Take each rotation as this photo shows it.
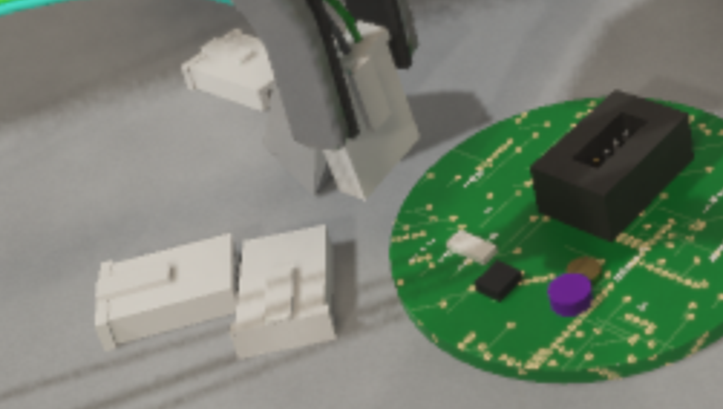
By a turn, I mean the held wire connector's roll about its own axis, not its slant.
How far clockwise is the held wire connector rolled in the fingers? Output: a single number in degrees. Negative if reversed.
12
